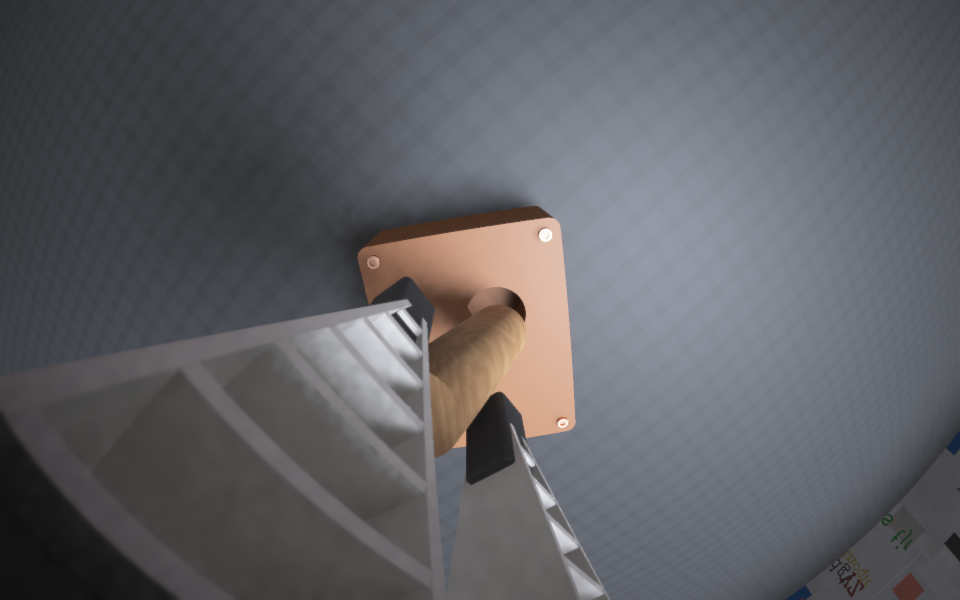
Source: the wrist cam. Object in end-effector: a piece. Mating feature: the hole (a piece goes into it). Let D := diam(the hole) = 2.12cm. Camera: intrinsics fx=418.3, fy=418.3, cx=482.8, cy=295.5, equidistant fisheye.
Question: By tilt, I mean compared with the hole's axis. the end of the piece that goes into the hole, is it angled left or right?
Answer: right
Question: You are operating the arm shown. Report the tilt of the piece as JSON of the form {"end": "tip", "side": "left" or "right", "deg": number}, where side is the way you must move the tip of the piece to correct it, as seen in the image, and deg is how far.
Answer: {"end": "tip", "side": "left", "deg": 16}
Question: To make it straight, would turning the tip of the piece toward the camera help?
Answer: Yes
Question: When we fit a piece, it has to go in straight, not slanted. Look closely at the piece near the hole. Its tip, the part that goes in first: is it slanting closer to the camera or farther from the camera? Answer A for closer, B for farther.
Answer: B
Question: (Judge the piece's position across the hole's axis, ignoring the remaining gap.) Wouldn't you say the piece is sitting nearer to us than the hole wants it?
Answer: No
